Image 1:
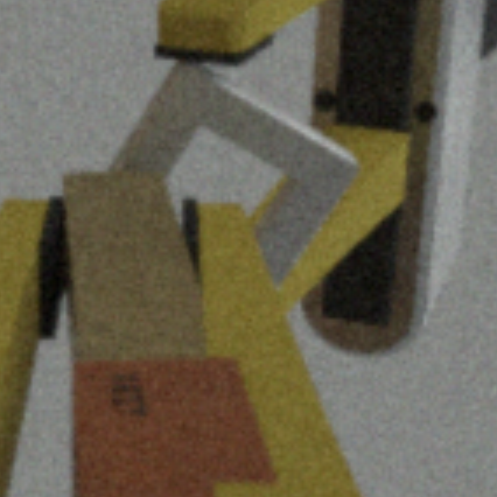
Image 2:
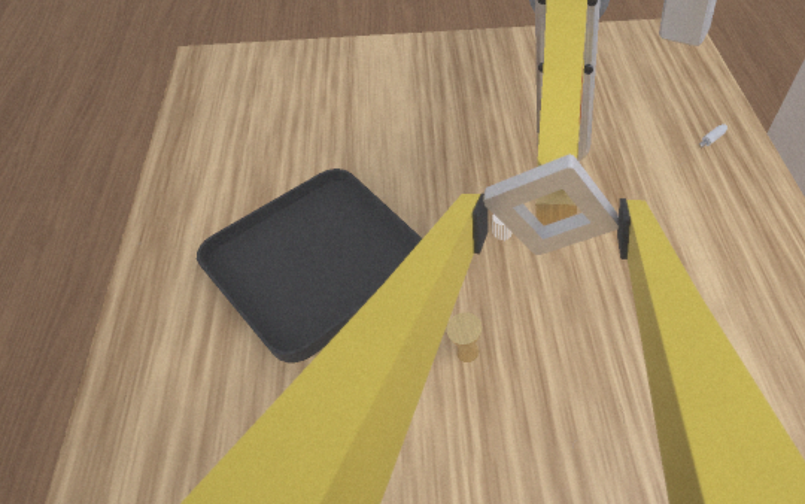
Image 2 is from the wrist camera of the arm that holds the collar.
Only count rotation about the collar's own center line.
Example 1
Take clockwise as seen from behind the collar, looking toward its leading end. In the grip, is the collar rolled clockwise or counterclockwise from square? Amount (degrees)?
31° counterclockwise

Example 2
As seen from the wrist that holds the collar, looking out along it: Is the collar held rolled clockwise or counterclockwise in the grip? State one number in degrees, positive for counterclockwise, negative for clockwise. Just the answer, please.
+31
